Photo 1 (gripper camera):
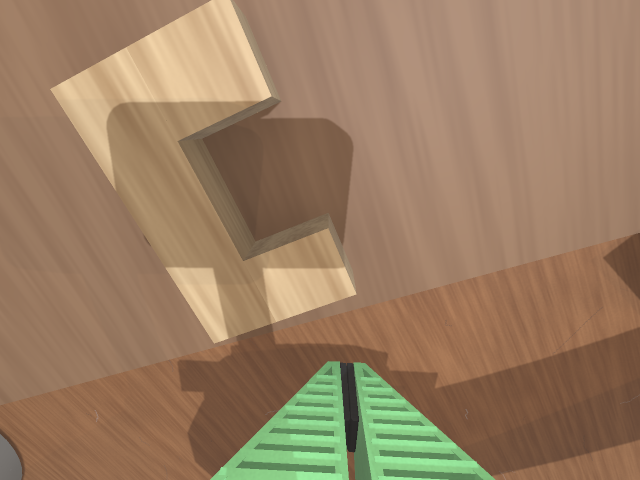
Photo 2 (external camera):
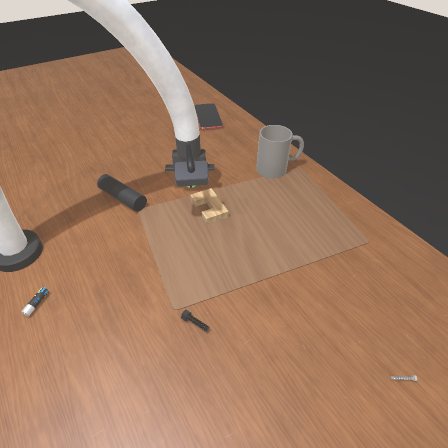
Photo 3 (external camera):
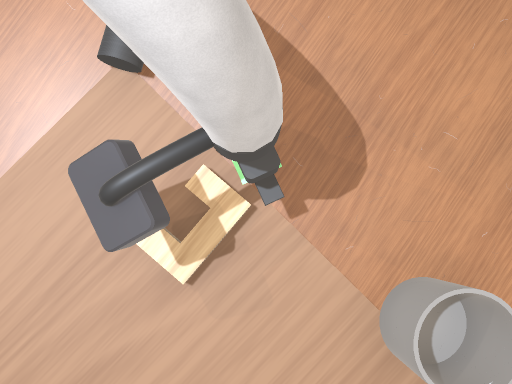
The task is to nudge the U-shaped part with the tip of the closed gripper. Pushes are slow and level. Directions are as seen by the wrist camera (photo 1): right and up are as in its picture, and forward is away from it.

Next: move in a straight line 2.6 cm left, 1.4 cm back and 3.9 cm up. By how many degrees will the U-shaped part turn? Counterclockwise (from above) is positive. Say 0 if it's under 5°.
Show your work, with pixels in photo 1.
The push goes from [345, 377] to [269, 275].
In photo 1, it goes mostly up.
The center of mass is at [217, 200]. Projected to the push's height, it's at [213, 203].
The push's line passes through the center of mass.
Pushing up, through the center of mass, slides it with almost no turn.
Answer: 0

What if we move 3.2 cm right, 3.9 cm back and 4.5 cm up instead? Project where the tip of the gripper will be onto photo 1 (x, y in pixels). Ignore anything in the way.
[492, 261]

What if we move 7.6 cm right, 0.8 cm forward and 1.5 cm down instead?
[537, 405]
